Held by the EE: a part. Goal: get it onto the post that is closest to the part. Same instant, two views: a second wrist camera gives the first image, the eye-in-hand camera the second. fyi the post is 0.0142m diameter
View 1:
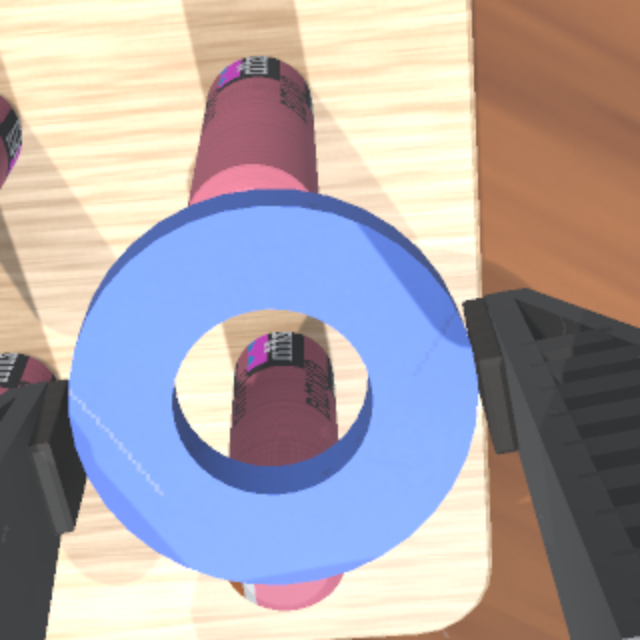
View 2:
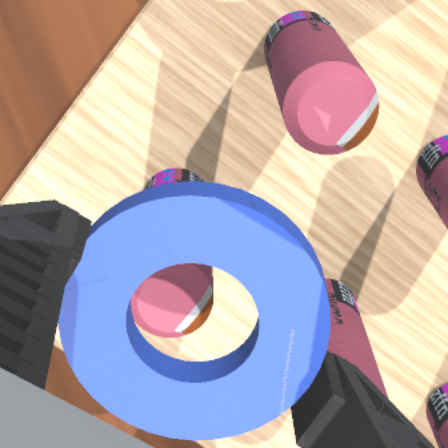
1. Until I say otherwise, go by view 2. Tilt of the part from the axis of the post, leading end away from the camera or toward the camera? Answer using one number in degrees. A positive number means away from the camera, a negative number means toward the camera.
-1

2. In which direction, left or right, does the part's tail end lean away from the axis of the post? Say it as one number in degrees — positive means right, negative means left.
-3

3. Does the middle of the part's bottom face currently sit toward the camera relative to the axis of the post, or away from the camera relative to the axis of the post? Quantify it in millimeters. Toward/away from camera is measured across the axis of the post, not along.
toward, 8 mm

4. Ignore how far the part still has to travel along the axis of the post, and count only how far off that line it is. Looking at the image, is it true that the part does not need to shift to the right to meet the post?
Yes

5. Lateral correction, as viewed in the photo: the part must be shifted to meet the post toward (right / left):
Left

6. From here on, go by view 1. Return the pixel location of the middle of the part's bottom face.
(271, 378)

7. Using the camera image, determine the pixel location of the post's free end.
(252, 236)

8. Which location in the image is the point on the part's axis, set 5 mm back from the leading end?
(272, 398)

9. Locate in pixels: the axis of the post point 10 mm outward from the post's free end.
(250, 270)

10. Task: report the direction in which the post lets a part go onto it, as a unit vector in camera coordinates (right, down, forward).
[0.06, -0.39, 0.92]

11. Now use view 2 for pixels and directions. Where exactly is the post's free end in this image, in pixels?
(169, 303)

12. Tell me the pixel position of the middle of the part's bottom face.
(194, 305)

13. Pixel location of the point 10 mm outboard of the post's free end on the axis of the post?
(167, 330)

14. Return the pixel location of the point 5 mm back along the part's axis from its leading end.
(192, 320)

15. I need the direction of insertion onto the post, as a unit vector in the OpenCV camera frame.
[0.06, -0.39, 0.92]

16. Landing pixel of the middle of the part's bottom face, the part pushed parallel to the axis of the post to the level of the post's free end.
(195, 260)

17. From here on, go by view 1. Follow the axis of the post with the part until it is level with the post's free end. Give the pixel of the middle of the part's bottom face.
(272, 311)
